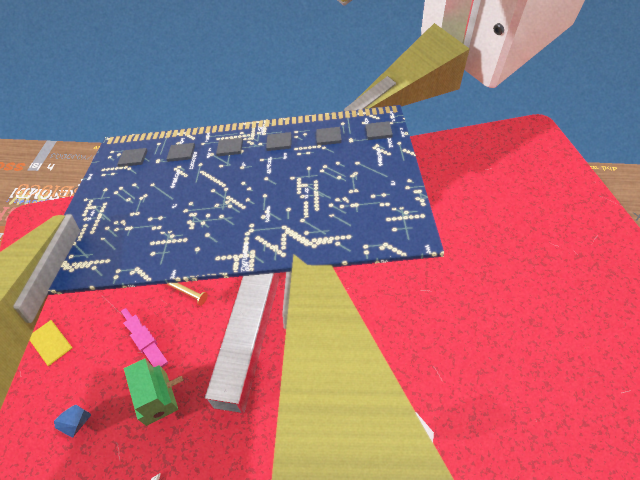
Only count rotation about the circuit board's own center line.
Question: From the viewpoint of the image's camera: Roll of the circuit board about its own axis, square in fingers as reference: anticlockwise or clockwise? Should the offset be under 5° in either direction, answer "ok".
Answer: anticlockwise
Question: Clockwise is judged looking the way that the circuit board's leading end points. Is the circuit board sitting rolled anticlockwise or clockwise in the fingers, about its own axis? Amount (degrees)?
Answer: anticlockwise, 7.4°
